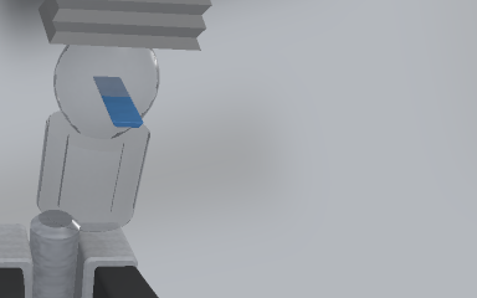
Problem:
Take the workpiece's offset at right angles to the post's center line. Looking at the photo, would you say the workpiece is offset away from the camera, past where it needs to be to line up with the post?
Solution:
Yes
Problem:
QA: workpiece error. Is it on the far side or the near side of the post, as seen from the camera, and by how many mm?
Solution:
Far side, 1.3 mm
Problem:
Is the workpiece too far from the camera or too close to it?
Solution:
Too far from the camera, by 1.3 mm.
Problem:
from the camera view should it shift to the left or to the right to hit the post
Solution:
to the left
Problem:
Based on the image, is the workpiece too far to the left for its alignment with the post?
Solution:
No
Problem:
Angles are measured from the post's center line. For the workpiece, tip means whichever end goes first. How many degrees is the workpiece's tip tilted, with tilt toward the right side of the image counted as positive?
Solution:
-3°
